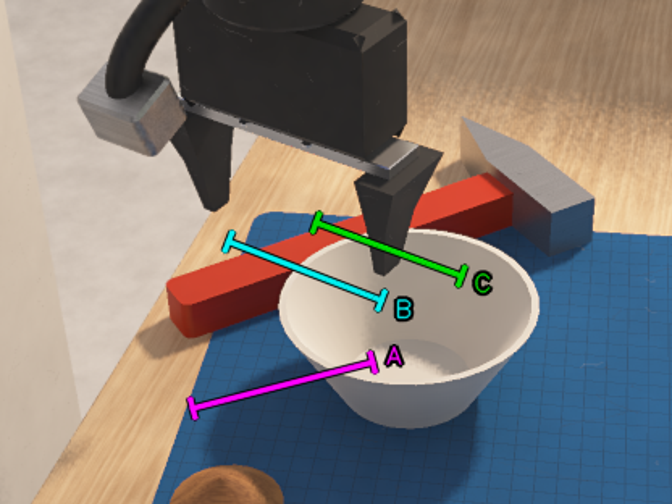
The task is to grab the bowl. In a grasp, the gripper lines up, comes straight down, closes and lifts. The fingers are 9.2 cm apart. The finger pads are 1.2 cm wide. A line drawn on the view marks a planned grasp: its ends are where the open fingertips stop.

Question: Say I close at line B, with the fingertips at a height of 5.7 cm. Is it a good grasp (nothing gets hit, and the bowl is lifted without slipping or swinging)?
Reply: No
